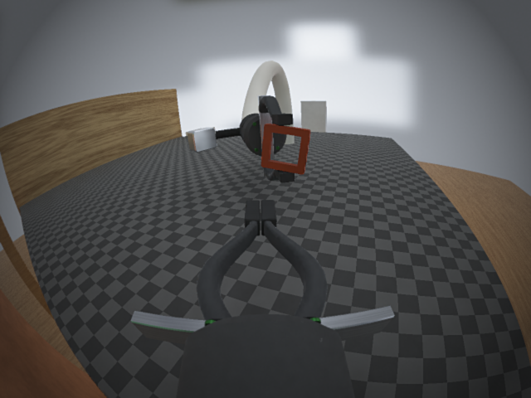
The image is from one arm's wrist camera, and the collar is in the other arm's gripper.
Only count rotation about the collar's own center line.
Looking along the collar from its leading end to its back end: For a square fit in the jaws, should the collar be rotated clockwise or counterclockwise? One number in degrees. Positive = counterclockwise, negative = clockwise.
+9
